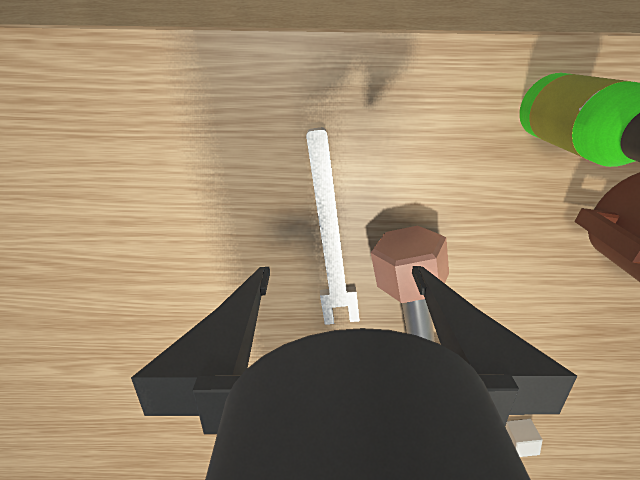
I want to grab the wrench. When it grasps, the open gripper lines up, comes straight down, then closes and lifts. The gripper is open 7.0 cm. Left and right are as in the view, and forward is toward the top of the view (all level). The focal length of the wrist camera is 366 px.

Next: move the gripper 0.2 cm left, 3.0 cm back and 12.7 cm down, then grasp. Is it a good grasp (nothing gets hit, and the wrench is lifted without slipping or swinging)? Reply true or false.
true

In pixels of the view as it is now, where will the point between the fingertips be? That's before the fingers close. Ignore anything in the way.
[329, 216]

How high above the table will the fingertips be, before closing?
0.3 cm
